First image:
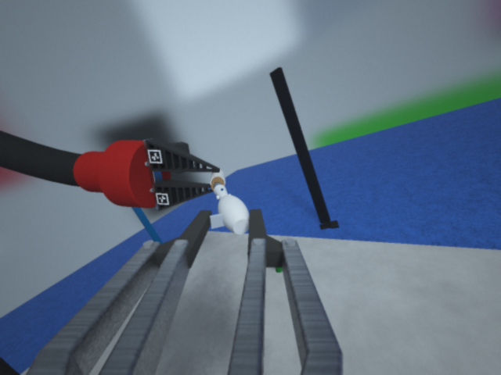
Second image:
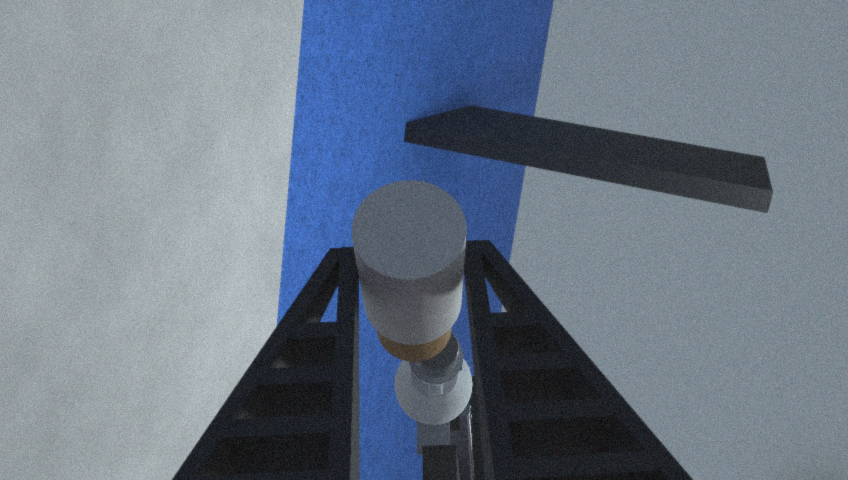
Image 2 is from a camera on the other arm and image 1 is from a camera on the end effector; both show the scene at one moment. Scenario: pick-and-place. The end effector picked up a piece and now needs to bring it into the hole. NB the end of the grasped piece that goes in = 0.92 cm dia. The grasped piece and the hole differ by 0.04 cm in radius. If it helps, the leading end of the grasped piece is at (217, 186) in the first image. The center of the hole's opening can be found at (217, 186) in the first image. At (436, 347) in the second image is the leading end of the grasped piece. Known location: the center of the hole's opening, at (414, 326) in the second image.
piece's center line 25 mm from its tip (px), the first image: (223, 195)
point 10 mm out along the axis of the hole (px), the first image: (217, 189)
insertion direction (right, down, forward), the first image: [-0.17, -0.36, 0.92]
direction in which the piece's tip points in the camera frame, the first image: [-0.36, -0.35, 0.86]
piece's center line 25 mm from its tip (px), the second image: (435, 366)
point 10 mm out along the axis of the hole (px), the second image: (415, 345)
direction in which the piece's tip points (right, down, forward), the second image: [0.00, -0.30, -0.95]
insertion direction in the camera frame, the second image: [-0.01, -0.49, -0.87]
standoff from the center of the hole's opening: 11.5 mm
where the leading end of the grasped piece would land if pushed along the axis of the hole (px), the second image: (436, 325)
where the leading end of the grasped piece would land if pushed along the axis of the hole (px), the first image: (217, 182)
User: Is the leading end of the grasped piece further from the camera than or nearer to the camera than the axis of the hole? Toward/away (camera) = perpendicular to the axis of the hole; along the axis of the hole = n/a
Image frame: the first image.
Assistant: nearer
